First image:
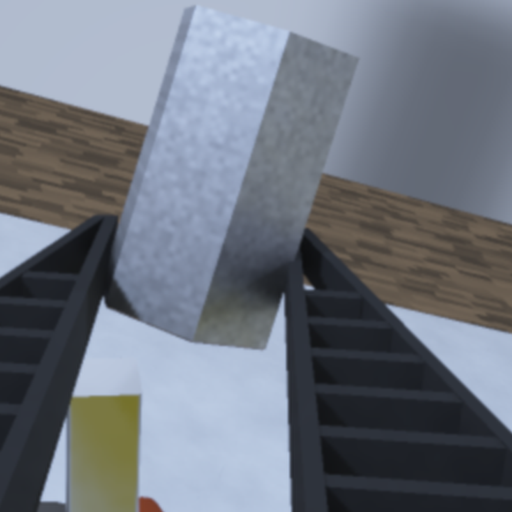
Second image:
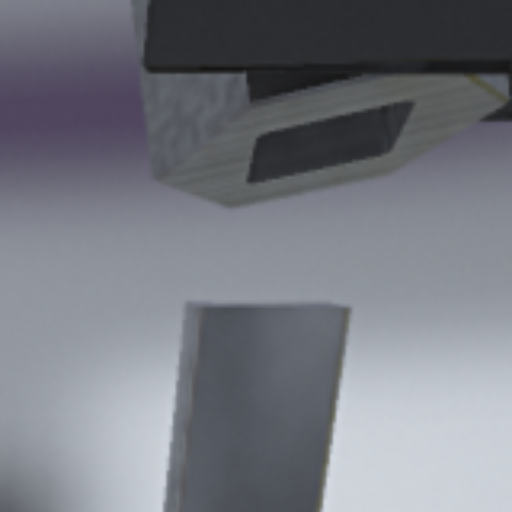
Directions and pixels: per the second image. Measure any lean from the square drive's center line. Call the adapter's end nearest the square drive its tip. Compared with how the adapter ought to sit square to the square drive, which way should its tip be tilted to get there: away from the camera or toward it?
Away from the camera
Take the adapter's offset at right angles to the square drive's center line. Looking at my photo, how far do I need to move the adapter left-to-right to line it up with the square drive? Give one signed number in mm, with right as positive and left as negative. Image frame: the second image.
-2.6 mm
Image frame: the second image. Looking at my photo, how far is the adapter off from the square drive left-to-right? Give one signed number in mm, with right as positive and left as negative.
+2.6 mm
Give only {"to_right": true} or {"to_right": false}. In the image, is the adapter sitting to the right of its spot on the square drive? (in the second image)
{"to_right": true}
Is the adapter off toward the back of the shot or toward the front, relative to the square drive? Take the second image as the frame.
Toward the back
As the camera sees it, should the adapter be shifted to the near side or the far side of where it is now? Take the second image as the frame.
the near side
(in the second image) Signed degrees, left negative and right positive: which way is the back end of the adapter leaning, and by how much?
-14°
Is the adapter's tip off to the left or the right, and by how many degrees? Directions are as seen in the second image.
The right, 14°
